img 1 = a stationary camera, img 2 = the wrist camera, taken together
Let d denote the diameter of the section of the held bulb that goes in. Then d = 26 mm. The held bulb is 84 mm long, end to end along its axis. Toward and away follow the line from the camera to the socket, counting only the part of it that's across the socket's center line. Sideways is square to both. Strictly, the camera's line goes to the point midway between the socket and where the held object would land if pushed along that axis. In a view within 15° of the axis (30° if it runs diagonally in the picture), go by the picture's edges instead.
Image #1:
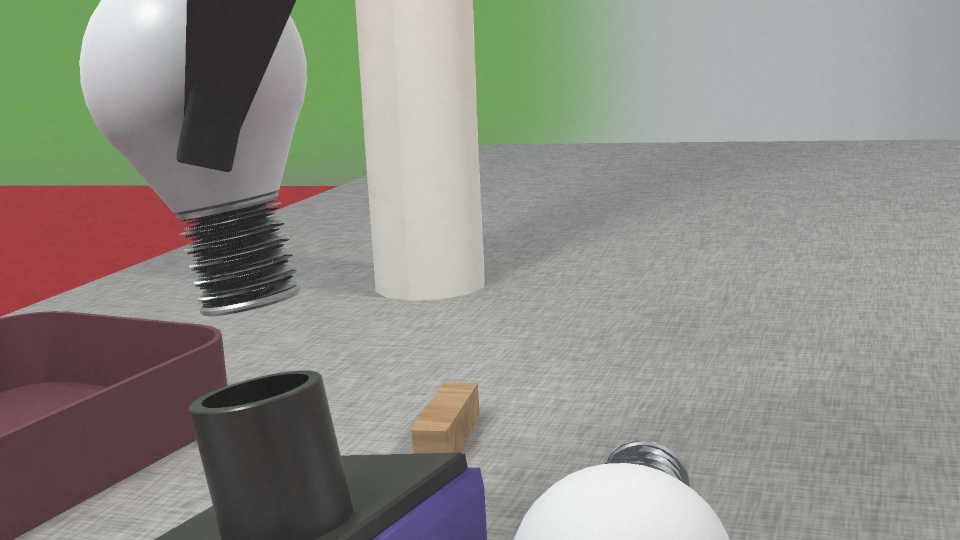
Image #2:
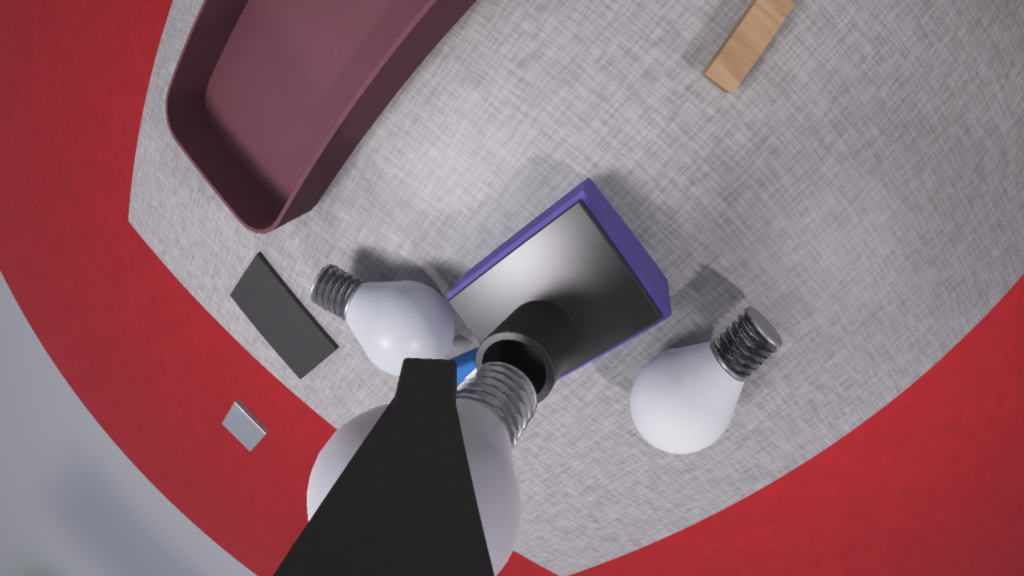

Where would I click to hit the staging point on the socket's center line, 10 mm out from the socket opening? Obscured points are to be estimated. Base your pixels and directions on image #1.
(246, 351)

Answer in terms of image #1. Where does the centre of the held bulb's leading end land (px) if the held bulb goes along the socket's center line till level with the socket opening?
(270, 383)

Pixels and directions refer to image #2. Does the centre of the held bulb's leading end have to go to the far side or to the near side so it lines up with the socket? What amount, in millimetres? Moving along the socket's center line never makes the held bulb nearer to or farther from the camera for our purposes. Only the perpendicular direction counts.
5 mm to the far side

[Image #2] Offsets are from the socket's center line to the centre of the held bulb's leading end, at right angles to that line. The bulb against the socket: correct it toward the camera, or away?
away

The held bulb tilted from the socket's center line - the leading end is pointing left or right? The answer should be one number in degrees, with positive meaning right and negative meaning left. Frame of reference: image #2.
0.0

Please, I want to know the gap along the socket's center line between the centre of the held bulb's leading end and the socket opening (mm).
21

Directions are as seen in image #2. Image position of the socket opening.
(513, 370)

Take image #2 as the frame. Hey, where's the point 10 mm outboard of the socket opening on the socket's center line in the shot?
(503, 383)

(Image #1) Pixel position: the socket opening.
(255, 390)

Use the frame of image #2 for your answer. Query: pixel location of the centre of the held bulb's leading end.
(503, 393)

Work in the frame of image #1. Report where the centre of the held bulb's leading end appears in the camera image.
(251, 303)

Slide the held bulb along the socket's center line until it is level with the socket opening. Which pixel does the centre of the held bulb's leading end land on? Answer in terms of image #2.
(523, 366)

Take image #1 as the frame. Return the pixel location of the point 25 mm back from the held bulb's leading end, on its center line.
(227, 204)

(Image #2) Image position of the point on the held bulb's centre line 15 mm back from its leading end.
(485, 416)

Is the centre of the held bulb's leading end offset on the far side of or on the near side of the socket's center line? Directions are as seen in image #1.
far side

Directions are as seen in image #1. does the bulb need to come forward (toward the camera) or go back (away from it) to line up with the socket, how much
forward, 3 mm
